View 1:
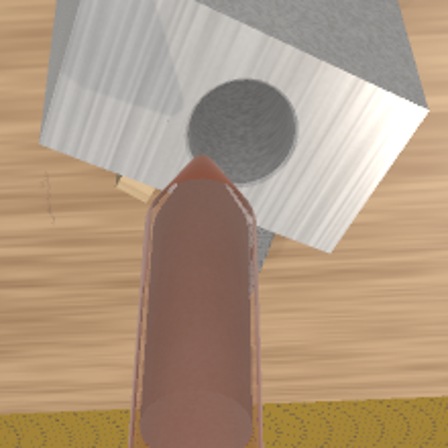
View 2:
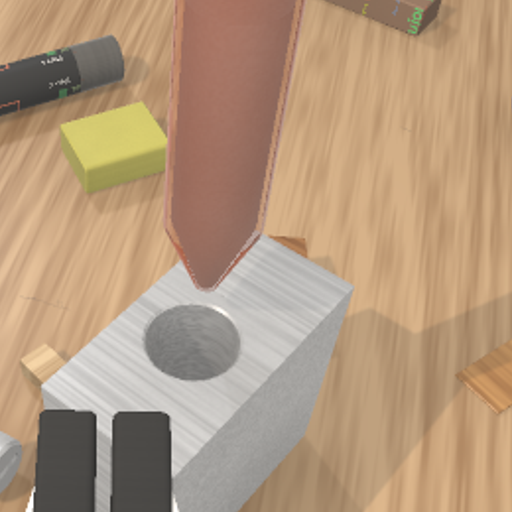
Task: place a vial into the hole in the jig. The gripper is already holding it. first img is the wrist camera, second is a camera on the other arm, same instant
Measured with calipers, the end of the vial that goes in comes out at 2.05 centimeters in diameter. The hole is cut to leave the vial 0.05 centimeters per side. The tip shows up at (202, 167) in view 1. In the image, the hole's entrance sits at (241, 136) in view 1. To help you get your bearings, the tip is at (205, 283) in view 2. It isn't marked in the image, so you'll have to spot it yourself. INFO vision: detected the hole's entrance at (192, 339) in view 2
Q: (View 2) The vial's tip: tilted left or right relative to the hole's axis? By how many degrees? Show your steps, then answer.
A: Tip at (205, 283)
50 mm back along its center line: (229, 82)
If it were straight, that would be at (227, 89)
The difference has a component of 1.5 px right
At about 5.86 px/mm, that's 1.5 / 5.86 = 0.3 mm
Its tail end leans asin(0.3 / 50) = 0° that way
Answer: 0°
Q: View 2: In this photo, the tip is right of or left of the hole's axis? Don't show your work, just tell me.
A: right
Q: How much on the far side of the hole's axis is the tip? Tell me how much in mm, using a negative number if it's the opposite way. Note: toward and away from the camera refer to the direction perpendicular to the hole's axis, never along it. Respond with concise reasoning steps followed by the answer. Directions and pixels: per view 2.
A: View 2: tip at (205, 283), hole at (192, 339)
View 1: tip at (202, 167), hole at (241, 136)
Let g be the gap along the axis, d the offset away from view 2's camera, and s the offset to the right in view 2
s ≈ 1.6 mm
In view 2 it looks 12.6 mm out along the axis: 0.61 g + 0.79 d - 0.01 s = 12.6
In view 1 it looks -8.1 mm across the axis (right is positive): -1.0 d - 0.04 s = -8.1
Solving: g = 10.3 mm, d = 8.0 mm
Answer: 8.0
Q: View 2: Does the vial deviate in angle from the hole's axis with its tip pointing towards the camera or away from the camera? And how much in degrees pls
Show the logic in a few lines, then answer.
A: If it were straight, the vial would be seen about 41° from end-on
It's seen about 44° from end-on
Its tail end leans 44 - 41 = 3° away from the camera, so its tip points towards the camera
Answer: towards, 3°
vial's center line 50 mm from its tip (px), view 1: (197, 355)
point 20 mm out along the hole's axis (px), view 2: (198, 280)
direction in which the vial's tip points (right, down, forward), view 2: [0.02, 0.59, 0.81]
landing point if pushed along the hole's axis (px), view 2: (202, 313)
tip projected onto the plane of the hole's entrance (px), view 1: (200, 135)
